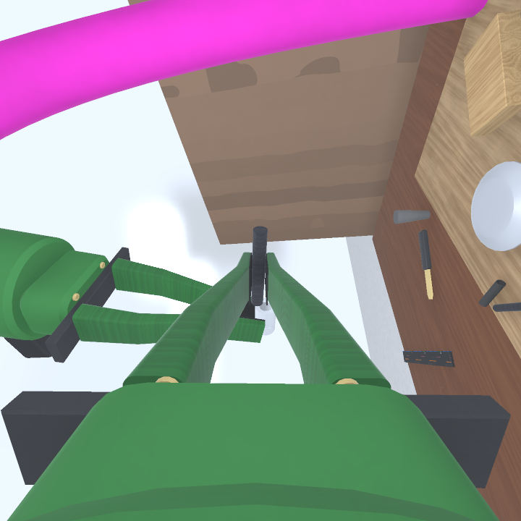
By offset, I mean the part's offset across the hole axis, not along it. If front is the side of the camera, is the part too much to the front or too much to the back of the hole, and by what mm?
Too much to the front, 2.3 mm.

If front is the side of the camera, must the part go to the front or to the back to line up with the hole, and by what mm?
To the back, 2.3 mm.

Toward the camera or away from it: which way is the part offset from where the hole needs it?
Toward

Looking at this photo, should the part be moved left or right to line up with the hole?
It should be moved right.

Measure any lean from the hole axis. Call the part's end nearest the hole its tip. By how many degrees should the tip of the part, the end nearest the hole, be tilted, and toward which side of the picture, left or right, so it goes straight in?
2° to the right
